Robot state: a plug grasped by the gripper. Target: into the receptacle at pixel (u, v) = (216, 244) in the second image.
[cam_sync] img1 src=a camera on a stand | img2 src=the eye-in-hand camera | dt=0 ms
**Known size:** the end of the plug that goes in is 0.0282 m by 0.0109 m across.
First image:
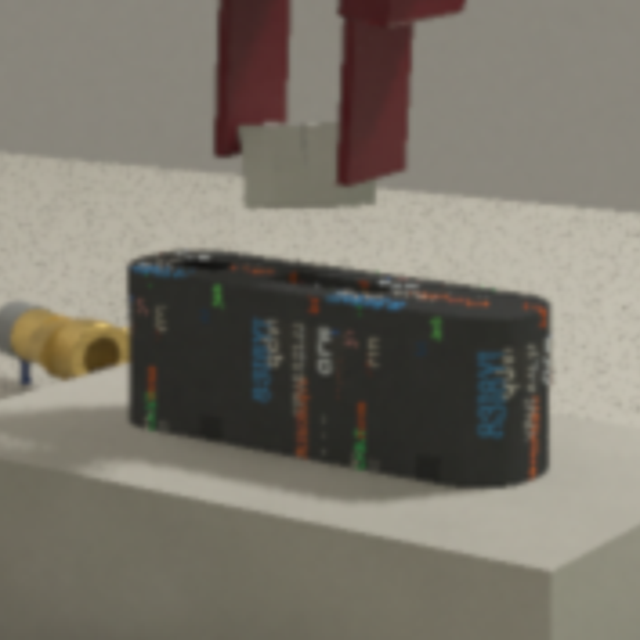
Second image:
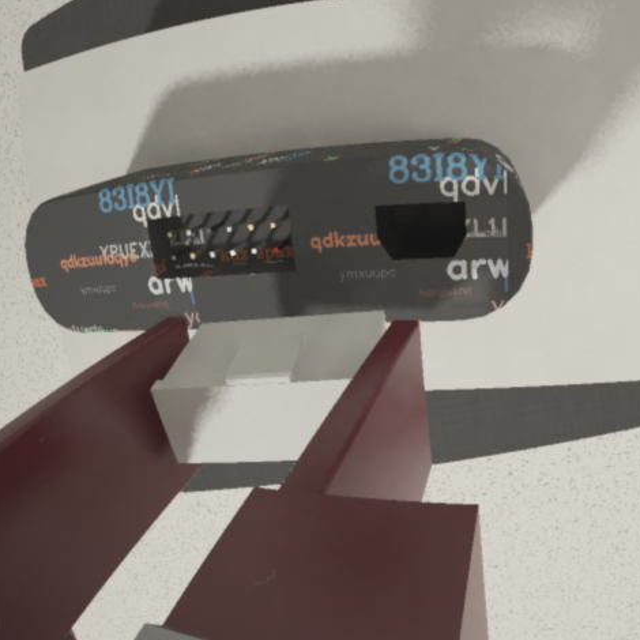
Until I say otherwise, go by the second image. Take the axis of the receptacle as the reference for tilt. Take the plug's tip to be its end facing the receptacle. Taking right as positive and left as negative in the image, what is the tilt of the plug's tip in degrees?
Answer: -7°
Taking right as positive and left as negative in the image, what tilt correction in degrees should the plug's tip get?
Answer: 7°
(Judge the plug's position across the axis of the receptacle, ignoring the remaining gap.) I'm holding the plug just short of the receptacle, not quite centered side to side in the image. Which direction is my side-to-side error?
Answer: Rightward.
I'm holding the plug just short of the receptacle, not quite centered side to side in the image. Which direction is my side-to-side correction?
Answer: Leftward.
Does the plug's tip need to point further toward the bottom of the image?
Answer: Yes
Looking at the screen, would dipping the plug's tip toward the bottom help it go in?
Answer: Yes
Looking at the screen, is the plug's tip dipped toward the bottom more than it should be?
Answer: No
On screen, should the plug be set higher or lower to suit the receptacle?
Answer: higher
